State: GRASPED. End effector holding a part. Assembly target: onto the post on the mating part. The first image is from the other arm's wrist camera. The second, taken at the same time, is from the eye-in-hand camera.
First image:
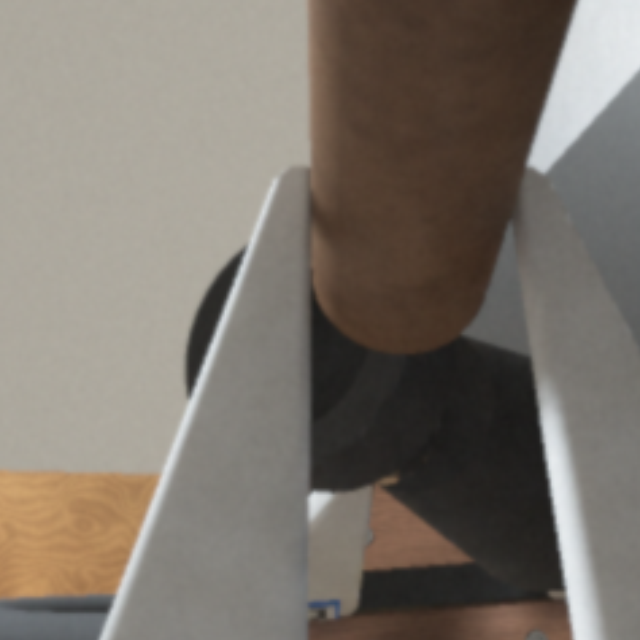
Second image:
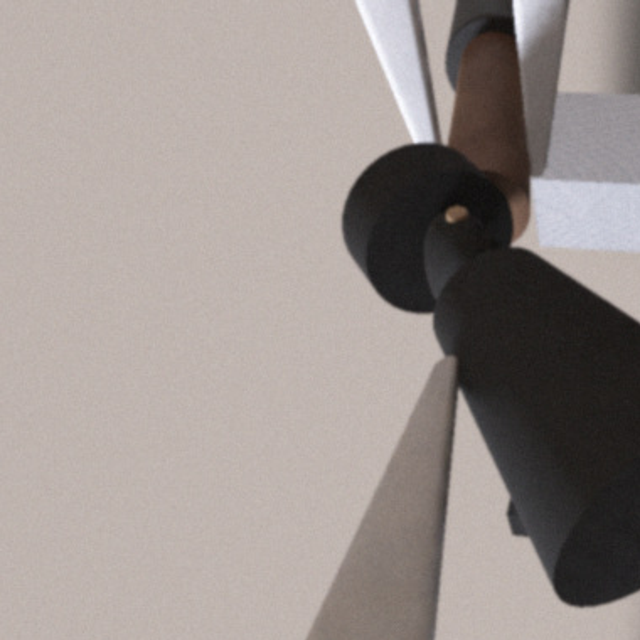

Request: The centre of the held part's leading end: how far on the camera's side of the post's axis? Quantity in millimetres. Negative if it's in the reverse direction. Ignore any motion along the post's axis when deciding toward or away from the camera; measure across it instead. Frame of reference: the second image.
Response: 1.1
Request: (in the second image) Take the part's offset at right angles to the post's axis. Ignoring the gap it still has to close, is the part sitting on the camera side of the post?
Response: Yes
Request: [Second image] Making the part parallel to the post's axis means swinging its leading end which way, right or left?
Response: right
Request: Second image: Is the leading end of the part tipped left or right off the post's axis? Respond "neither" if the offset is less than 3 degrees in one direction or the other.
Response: left
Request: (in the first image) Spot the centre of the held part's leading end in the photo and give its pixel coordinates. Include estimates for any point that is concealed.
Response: (289,340)
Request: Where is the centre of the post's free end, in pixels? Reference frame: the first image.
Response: (400,271)
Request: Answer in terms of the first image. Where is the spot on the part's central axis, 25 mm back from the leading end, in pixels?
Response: (403,401)
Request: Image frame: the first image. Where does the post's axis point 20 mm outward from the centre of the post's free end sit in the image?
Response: (389,347)
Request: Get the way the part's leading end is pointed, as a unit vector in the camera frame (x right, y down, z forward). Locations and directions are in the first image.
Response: [-0.51, -0.35, -0.79]
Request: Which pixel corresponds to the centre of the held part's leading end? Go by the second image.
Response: (416,215)
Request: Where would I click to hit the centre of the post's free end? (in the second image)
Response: (484,211)
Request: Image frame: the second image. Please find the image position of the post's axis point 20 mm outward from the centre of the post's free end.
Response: (478,280)
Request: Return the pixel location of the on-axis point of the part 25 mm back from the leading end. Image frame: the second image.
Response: (485,294)
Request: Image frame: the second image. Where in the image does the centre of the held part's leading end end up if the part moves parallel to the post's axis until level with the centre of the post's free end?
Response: (420,194)
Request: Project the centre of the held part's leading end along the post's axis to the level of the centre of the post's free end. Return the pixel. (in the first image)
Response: (287,314)
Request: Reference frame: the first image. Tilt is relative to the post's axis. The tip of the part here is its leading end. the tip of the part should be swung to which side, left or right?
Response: right
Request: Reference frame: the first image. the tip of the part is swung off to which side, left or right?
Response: left
